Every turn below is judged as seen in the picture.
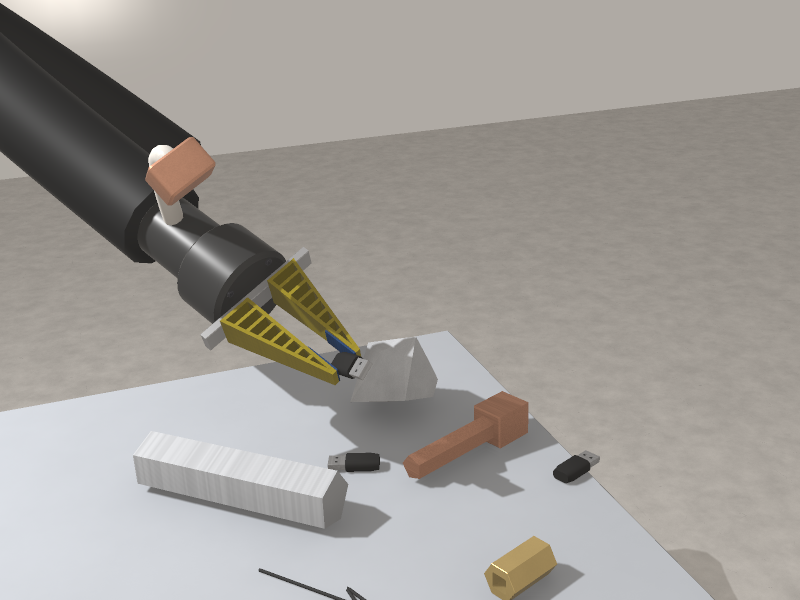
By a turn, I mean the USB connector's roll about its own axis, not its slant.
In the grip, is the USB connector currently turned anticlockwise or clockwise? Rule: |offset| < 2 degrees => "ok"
anticlockwise
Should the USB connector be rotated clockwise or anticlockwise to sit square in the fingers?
clockwise
